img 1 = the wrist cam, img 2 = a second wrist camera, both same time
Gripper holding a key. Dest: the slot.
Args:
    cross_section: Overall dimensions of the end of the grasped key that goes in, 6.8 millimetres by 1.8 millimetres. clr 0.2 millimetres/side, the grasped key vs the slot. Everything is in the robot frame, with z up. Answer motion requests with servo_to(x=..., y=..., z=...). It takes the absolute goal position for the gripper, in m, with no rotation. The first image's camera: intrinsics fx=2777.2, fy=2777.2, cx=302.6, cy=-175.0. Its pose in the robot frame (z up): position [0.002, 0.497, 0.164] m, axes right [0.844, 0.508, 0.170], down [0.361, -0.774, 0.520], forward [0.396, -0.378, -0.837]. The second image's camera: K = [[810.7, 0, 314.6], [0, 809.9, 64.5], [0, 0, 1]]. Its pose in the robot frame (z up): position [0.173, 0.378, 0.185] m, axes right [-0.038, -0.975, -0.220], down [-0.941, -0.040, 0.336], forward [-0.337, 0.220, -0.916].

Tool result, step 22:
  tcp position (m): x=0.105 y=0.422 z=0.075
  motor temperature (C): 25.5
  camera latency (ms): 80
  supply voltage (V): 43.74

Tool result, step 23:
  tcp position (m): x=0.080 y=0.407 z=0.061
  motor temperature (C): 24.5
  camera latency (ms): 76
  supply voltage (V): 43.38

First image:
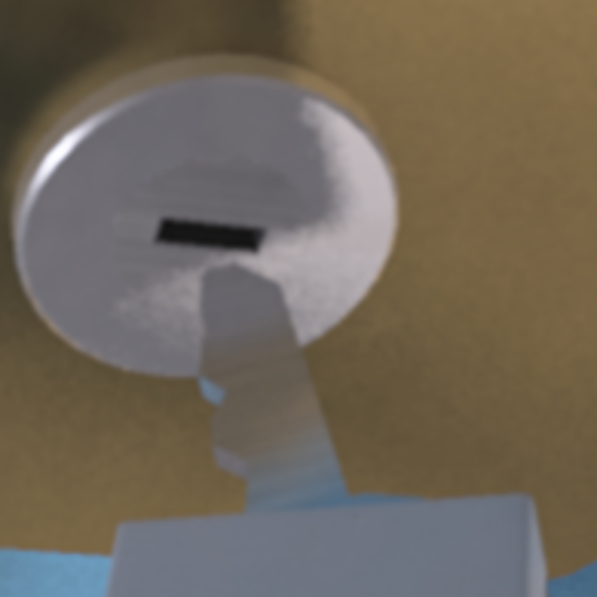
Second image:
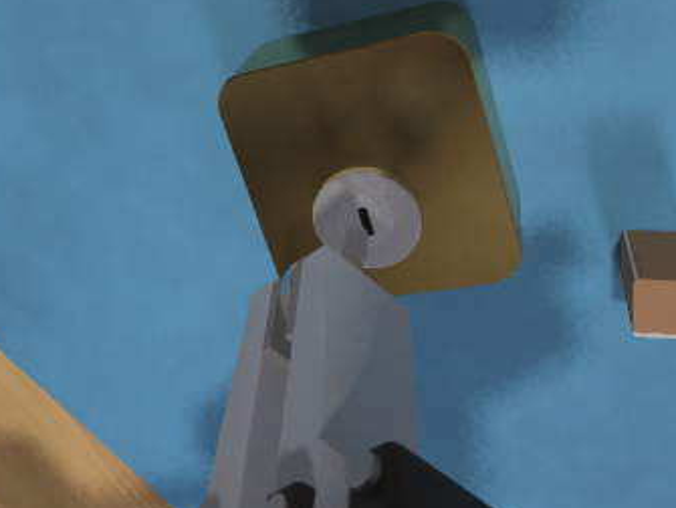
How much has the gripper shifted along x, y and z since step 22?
x=-0.025 y=-0.015 z=-0.014
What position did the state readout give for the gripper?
x=0.080 y=0.407 z=0.061
